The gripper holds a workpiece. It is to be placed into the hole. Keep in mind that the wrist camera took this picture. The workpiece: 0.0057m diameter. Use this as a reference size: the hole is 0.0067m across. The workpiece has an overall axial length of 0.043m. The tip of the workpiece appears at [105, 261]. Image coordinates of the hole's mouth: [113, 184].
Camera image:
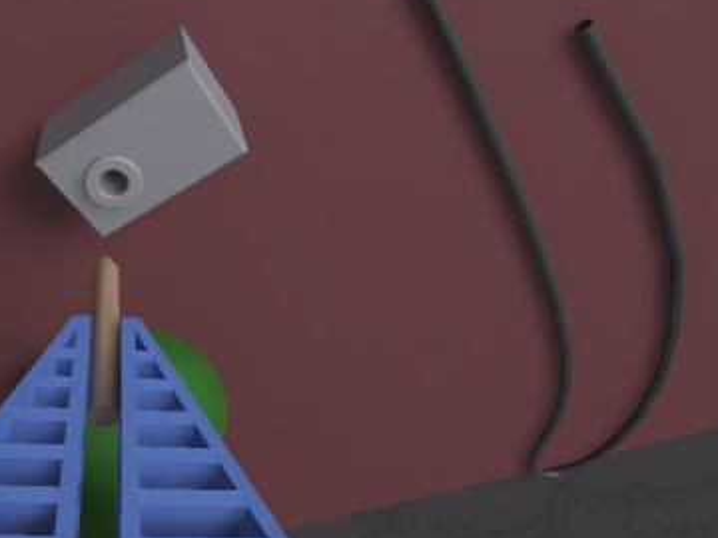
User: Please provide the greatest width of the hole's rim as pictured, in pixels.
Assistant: 30 px
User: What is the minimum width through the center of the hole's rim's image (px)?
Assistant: 26 px
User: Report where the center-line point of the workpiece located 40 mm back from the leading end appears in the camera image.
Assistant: [104, 402]
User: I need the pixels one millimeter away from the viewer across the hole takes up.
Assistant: 3.9
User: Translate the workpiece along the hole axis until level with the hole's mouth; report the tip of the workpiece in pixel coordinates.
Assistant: [107, 230]
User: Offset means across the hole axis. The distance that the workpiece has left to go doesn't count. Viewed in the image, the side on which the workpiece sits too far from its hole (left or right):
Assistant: Left
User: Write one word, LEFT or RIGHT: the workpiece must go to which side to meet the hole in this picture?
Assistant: RIGHT
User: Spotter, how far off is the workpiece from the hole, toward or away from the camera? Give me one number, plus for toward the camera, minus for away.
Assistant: -13 mm
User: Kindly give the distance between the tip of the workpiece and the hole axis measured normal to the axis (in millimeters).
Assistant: 13 mm
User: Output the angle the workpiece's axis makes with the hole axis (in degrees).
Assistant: 1°
